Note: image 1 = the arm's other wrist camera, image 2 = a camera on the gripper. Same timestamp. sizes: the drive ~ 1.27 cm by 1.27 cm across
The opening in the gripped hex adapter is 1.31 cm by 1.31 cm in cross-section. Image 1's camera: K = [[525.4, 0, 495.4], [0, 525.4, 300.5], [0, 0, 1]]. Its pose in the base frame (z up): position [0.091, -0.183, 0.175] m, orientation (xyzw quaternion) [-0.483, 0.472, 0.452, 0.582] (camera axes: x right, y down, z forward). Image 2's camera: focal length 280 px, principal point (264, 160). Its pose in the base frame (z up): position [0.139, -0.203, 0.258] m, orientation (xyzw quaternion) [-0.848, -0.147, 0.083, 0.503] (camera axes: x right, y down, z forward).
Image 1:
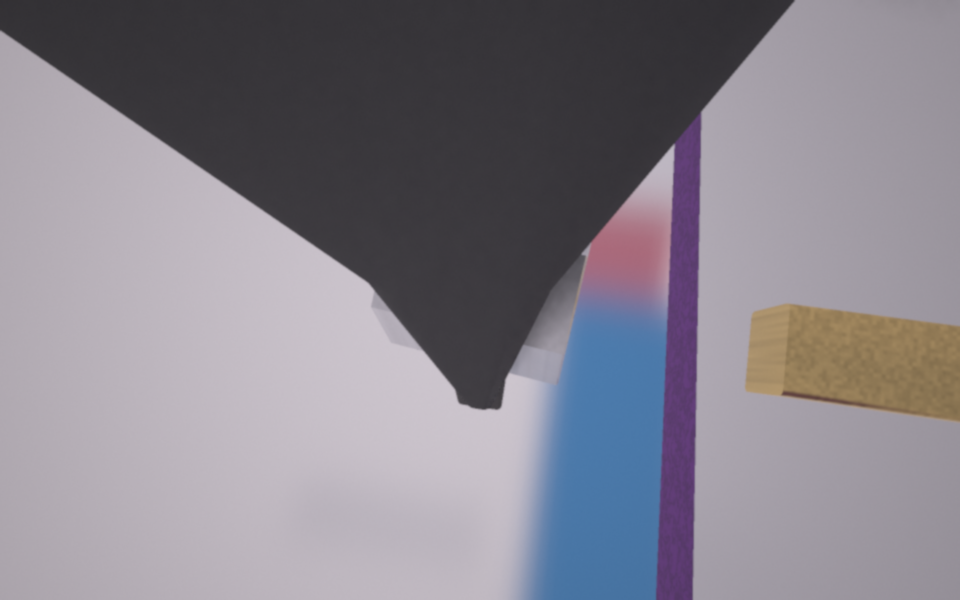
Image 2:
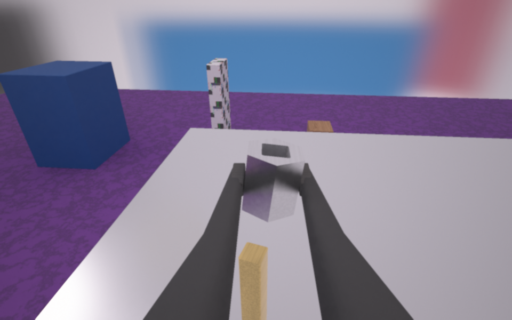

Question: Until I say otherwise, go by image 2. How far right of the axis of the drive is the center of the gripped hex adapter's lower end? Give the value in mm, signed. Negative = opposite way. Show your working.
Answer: Leading end at (267, 203), drive at (253, 252)
Gap along the axis ≈ 27.4 mm
Pushed straight on, it lands at (266, 243)
Its miss has a component of 13.6 px right
Scale that way ≈ 1.82 px/mm
Offset = 13.6 / 1.82 = 7.5 mm
Final answer: 7.5
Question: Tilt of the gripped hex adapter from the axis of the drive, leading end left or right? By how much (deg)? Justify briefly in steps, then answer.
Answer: Leading end at (267, 203)
30 mm back along its center line: (275, 151)
If it were straight, that would be at (268, 151)
The difference has a component of 7.3 px right
At about 2.16 px/mm, that's 7.3 / 2.16 = 3.4 mm
Its rear end leans asin(3.4 / 30) = 7° that way, so its leading end points left
Final answer: left, 7°
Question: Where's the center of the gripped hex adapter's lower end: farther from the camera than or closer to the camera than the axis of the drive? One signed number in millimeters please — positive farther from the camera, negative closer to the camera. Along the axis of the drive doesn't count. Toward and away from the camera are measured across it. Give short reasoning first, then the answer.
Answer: Image 2: leading end at (267, 203), drive at (253, 252)
Image 1: leading end at (577, 301), drive at (765, 350)
Let g be the gap along the axis, d the offset away from image 2's camera, and s the offset to the right in image 2
s ≈ 7.4 mm
In image 2 it looks 23.7 mm out along the axis: 0.68 g + 0.73 d - 0.02 s = 23.7
In image 1 it looks 29.0 mm out along the axis: 0.92 g + 0.35 d + 0.16 s = 29.0
Solving: g = 27.6 mm, d = 7.0 mm
Final answer: 7.0
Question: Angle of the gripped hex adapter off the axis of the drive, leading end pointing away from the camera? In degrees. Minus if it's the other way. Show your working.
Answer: If it were straight, the gripped hex adapter would be seen about 53° from end-on
It's seen about 54° from end-on
Its rear end leans 54 - 53 = 1° farther from the camera, so its leading end points closer to the camera
Final answer: -1
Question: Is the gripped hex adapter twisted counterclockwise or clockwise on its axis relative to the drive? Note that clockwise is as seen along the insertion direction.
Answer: counterclockwise
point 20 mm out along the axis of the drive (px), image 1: (628, 331)
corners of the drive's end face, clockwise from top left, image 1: (751, 312), (790, 302), (782, 396), (744, 391)
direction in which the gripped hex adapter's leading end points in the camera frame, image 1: [0.96, 0.23, -0.15]
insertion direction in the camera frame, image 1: [0.99, 0.14, -0.09]
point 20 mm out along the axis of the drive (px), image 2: (252, 224)
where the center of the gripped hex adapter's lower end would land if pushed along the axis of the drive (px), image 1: (743, 324)
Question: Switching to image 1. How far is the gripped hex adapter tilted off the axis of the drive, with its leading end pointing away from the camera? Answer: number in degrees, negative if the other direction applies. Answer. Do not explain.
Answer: -4
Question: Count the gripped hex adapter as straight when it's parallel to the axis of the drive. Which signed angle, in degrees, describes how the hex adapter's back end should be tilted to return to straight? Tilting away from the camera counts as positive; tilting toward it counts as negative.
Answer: -4°
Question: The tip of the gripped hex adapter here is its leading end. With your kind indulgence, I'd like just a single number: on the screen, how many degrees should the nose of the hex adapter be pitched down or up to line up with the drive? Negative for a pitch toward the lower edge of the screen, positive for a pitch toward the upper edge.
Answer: +5°
